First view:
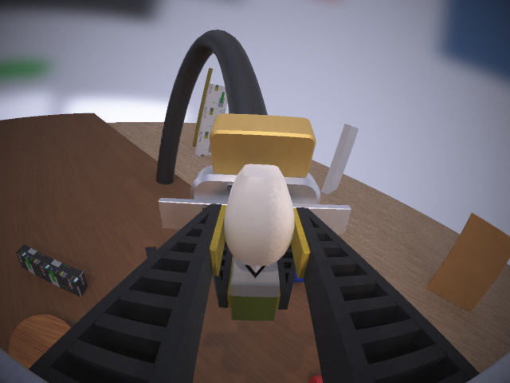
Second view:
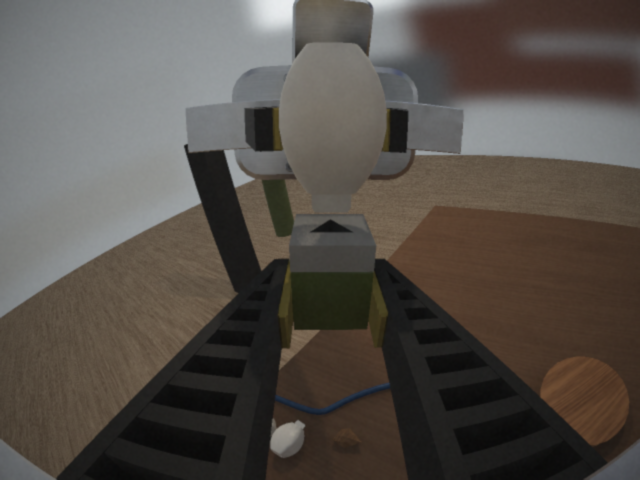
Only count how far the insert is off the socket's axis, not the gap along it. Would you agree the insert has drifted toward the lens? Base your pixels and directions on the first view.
Yes
